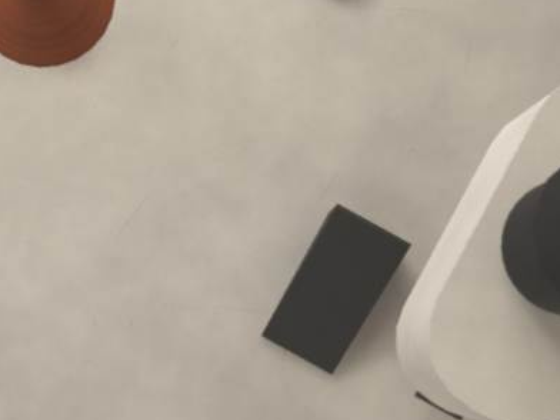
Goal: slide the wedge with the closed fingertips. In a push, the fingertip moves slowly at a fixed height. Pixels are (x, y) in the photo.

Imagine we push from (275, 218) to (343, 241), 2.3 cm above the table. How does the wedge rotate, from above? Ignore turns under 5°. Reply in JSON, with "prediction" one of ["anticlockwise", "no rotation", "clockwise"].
{"prediction": "clockwise"}
